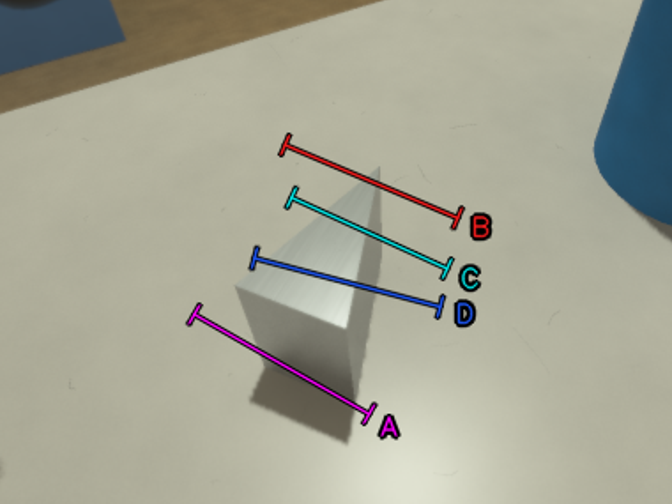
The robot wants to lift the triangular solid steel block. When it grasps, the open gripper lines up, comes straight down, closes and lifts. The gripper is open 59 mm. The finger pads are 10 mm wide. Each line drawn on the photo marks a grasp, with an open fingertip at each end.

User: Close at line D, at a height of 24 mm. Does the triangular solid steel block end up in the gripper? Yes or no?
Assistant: Yes
